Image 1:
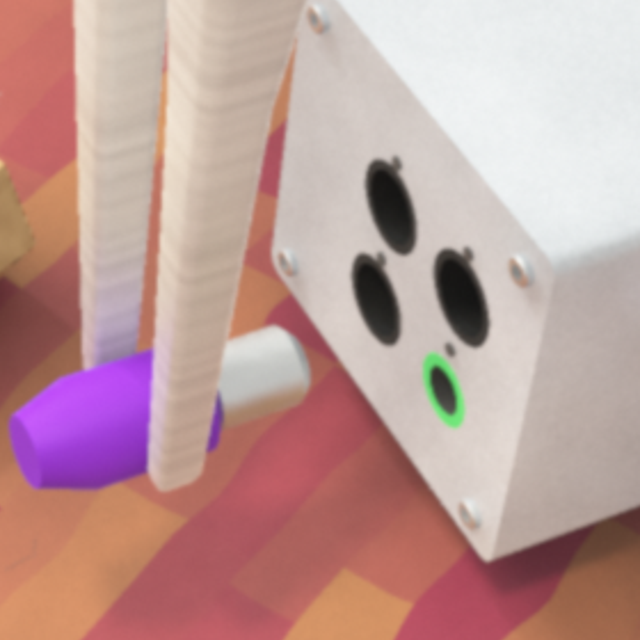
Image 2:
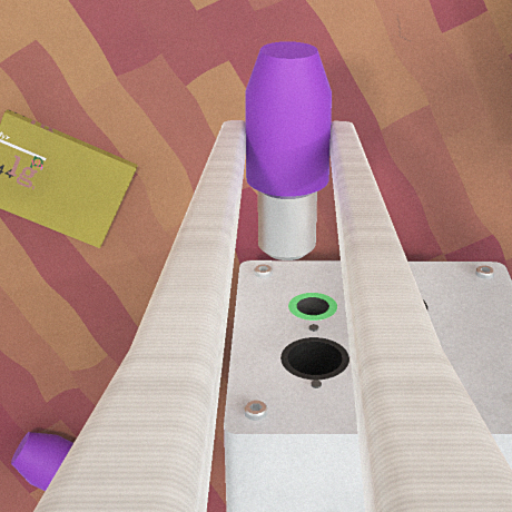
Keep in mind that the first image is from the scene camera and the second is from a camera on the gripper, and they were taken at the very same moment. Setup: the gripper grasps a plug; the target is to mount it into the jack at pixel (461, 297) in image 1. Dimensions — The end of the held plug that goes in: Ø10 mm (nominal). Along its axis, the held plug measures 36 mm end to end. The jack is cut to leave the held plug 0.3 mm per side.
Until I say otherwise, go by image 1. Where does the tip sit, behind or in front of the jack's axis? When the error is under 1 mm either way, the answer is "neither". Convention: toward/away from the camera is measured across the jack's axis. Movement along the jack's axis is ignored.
In front

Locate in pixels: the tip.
(296, 361)

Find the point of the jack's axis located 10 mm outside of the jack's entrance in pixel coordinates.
(393, 320)

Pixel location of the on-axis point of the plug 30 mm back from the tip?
(72, 436)

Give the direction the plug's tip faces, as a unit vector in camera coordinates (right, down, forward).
[0.92, -0.27, 0.29]

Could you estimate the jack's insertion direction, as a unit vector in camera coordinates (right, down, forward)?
[0.92, -0.27, 0.29]

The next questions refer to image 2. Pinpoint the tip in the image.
(286, 250)

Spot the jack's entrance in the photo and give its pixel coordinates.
(315, 358)

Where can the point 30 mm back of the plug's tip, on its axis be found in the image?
(288, 87)

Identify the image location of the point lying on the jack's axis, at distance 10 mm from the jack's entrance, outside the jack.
(316, 315)

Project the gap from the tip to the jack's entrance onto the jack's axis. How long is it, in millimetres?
27.6 mm

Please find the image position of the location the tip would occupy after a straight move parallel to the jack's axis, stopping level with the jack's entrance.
(285, 377)

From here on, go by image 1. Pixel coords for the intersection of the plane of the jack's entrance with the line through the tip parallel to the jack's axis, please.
(490, 296)

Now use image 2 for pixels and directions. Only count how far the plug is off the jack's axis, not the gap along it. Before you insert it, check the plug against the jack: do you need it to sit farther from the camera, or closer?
Farther

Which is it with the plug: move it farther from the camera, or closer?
Move it farther from the camera, 6.0 mm.
